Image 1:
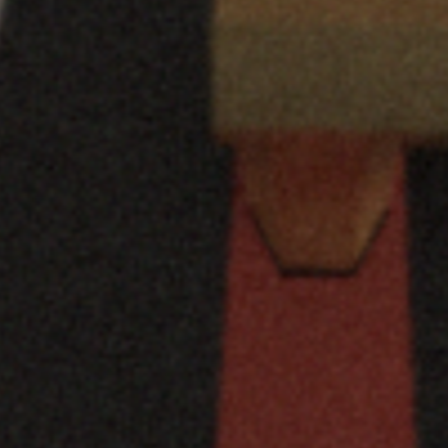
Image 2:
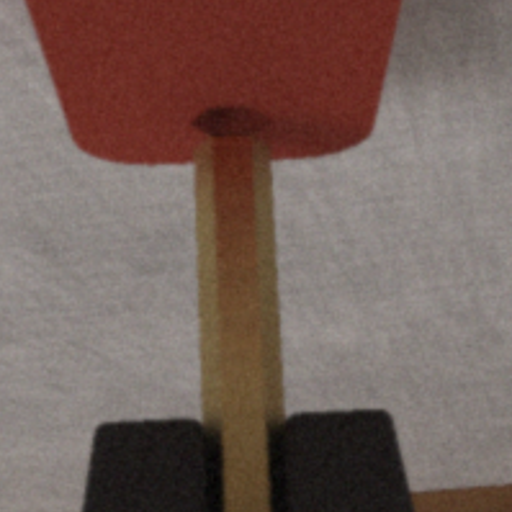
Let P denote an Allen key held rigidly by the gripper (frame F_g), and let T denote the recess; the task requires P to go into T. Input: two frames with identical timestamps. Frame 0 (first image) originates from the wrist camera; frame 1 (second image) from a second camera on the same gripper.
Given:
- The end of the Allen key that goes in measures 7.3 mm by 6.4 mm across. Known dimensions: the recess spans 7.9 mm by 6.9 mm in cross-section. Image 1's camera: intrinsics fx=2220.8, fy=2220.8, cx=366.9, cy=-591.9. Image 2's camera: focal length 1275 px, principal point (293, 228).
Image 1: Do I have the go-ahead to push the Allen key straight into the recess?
Yes. It's lined up and straight, so guide it straight in.
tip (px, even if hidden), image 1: (318, 205)
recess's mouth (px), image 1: (318, 210)
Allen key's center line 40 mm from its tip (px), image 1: (320, 69)
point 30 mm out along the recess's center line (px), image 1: (319, 122)
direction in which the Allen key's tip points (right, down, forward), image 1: [-0.02, 0.45, 0.89]
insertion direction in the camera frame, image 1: [-0.02, 0.45, 0.89]
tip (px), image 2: (231, 144)
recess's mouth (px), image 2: (230, 122)
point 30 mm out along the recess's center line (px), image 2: (244, 435)
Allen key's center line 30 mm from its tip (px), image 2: (245, 462)
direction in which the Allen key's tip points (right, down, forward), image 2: [-0.06, -0.94, 0.33]
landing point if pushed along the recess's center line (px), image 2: (230, 122)
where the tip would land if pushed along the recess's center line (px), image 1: (318, 210)
